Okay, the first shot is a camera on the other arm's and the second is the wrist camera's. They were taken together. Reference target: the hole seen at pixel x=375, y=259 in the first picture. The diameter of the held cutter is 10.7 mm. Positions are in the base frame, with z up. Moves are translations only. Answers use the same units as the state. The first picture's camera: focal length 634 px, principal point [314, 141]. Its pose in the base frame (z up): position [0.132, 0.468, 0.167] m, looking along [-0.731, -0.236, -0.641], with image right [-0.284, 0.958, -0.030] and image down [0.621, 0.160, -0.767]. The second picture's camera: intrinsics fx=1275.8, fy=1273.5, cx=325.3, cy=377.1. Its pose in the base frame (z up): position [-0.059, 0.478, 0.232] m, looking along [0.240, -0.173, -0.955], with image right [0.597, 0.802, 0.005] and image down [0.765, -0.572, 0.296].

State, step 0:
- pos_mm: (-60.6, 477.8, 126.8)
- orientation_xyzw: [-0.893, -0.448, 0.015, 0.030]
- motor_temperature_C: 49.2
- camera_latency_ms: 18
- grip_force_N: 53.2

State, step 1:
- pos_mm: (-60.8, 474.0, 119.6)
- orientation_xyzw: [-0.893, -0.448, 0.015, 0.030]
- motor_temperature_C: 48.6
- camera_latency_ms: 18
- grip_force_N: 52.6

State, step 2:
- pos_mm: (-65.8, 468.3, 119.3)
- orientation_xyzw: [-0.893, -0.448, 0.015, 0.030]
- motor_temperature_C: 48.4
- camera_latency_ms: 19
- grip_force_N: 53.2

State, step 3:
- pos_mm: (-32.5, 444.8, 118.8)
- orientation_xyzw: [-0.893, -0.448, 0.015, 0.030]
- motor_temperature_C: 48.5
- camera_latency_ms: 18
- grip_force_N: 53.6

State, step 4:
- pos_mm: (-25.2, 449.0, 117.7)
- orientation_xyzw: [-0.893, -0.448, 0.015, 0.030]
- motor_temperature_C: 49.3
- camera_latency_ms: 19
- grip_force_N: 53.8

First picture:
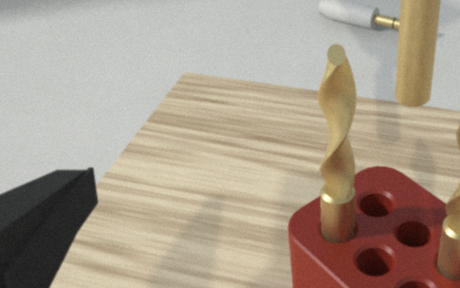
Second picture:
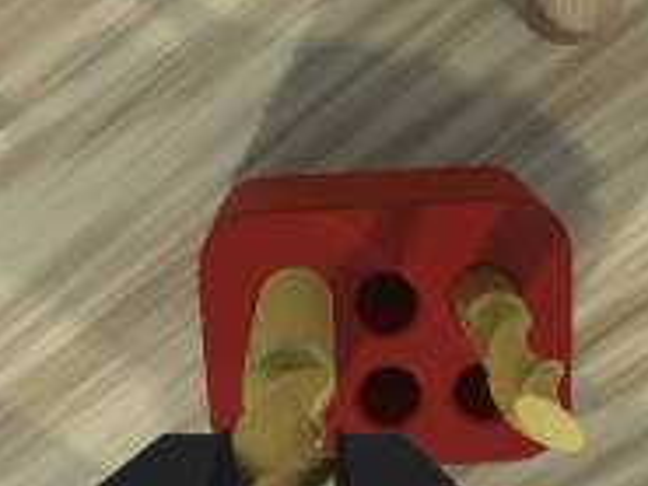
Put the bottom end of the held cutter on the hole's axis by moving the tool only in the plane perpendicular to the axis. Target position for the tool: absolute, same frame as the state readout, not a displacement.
(6.6, 445.6, 117.7)

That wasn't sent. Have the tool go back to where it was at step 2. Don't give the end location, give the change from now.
(-40.6, 19.3, 1.6)

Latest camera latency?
19 ms
